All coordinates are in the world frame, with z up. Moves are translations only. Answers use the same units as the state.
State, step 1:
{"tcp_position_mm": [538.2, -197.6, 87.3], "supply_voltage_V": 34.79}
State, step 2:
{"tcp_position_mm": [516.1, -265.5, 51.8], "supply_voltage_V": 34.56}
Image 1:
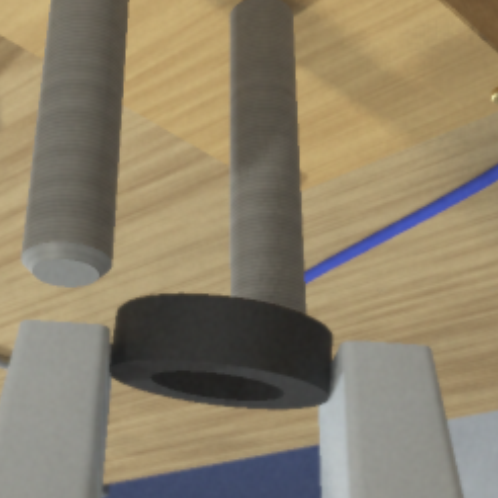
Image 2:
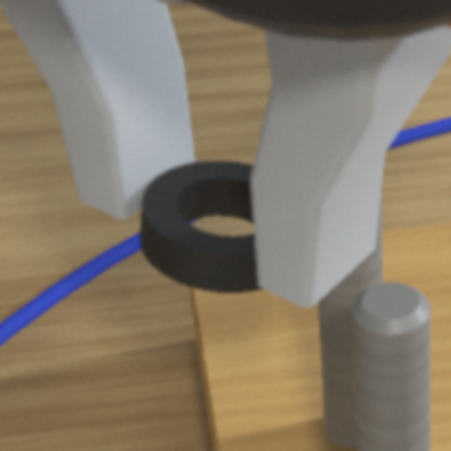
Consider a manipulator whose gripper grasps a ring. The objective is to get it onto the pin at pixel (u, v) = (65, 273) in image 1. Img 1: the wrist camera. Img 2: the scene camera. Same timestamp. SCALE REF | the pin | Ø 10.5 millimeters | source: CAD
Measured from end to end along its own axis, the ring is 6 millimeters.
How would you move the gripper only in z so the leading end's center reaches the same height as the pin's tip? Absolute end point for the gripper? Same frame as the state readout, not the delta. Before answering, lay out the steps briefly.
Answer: Now at [516.1, -265.5, 51.8]
Move by [0.0, 0.0, -10.4]
x: 516.1 + 0.0 = 516.1
y: -265.5 + 0.0 = -265.5
z: 51.8 - 10.4 = 41.4
So: [516.1, -265.5, 41.4]
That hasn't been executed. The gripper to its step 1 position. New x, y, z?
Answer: [538.2, -197.6, 87.3]
